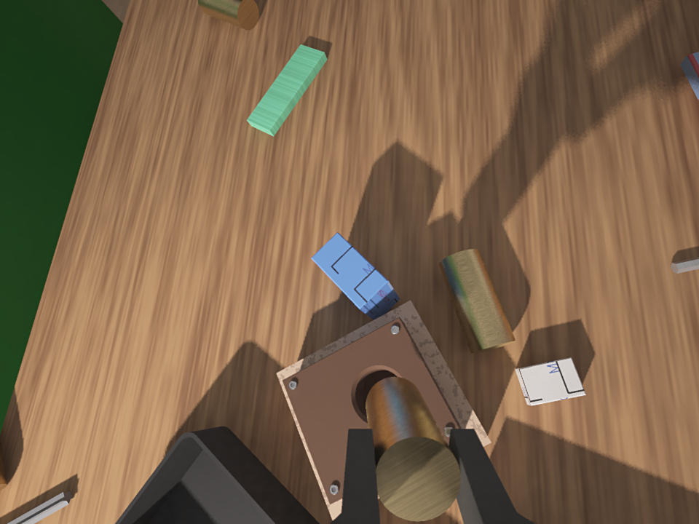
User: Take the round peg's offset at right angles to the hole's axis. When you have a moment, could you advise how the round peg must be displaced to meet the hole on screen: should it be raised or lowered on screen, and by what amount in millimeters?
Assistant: Raised, 4 mm
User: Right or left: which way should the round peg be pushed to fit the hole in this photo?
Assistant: It should be pushed to the left.
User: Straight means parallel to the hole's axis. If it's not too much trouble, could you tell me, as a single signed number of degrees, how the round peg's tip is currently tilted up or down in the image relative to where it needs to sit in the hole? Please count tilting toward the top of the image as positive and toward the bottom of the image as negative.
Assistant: +18.6°
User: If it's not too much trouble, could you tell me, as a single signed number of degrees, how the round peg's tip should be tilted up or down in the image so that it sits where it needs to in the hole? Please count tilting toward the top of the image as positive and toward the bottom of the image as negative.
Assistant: -18.6°
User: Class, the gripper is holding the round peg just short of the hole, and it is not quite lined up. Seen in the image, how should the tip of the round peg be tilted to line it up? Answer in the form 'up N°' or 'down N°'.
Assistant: down 18.6°
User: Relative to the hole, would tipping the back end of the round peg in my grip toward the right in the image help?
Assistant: No
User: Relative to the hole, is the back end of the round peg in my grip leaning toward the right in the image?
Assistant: Yes
